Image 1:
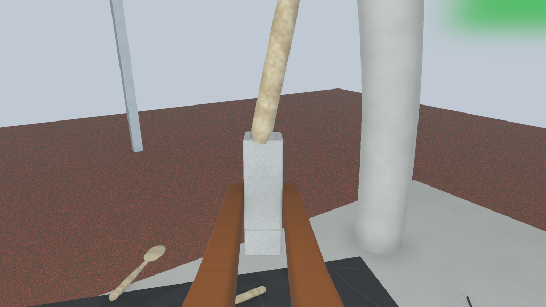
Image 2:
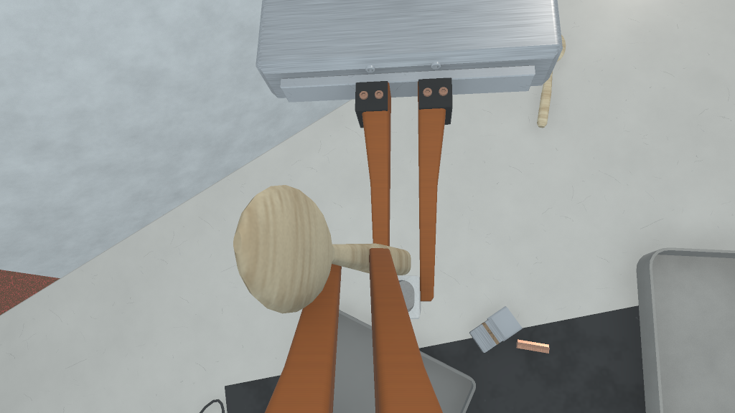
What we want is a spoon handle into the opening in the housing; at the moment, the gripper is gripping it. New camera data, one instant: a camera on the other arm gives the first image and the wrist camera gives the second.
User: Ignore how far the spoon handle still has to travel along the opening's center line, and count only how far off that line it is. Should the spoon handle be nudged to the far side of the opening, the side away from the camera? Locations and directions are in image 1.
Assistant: Yes

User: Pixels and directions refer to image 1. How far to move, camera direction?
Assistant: 14.6 mm away from the camera.

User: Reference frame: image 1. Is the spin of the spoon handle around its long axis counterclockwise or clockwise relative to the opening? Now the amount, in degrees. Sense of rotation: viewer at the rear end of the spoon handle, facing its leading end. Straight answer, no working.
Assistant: 0 degrees

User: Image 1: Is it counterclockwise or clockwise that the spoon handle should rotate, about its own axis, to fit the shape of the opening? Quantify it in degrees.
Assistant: 0 degrees

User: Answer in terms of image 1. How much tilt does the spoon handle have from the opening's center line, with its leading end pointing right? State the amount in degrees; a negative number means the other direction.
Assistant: -12

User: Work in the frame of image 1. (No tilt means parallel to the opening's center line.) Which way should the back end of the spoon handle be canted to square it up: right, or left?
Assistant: It should be canted left.

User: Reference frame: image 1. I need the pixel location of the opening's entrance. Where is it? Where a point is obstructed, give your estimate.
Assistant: (263, 135)

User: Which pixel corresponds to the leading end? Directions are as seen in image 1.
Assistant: (259, 141)

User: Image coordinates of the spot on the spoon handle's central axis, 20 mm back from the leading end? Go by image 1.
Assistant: (271, 85)

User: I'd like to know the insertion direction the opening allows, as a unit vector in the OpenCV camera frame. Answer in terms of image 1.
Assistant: [-0.01, 0.96, 0.26]

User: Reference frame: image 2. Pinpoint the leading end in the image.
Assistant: (404, 262)

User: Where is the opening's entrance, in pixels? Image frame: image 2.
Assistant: (401, 296)

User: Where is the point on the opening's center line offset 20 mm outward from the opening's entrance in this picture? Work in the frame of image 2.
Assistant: (399, 298)

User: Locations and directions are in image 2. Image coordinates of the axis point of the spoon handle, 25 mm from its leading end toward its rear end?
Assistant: (388, 260)

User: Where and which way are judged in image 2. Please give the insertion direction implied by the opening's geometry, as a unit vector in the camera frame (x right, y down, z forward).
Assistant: [0.13, 0.14, 0.98]

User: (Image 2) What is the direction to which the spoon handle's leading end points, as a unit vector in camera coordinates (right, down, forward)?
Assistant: [0.32, 0.13, 0.94]

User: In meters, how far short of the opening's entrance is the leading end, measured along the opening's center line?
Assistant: 0.0006 m

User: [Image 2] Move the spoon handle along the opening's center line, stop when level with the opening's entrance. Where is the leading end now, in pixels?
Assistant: (404, 262)

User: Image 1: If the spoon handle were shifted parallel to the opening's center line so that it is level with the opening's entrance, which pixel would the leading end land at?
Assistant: (259, 143)
